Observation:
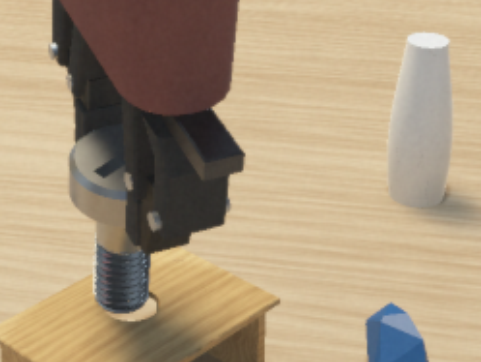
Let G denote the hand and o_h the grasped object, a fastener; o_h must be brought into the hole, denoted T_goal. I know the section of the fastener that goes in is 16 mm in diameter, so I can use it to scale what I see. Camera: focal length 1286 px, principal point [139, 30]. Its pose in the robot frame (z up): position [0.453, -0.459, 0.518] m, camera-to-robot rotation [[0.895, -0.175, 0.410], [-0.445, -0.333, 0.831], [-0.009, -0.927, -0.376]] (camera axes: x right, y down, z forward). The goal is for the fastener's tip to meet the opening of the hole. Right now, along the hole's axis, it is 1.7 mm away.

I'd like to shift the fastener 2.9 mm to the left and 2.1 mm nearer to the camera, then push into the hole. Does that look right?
No. That move goes the wrong way. Swing the fastener's top 2° to the left and 12° further from the camera, pivoting on its tip. Shift the fastener 2.9 mm to the right and 2.1 mm nearer to the camera. Then slide it straight in.

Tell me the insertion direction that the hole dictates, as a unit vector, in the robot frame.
[0.00, 0.00, -1.00]

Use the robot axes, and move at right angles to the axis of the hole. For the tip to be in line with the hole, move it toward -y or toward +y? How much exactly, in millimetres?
-y, 3.2 mm

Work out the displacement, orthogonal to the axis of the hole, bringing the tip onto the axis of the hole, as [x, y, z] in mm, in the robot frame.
[1.7, -3.2, 0.0]
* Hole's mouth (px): [131, 304]
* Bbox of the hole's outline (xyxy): [102, 288, 160, 320]
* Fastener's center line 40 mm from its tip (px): [125, 188]
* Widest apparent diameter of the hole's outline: 57 px
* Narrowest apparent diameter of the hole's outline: 33 px
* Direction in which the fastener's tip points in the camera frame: [-0.04, 0.82, 0.56]
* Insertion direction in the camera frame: [0.01, 0.93, 0.38]
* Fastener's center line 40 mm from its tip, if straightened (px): [118, 169]
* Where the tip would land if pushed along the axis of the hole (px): [121, 300]
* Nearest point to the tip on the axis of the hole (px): [131, 298]
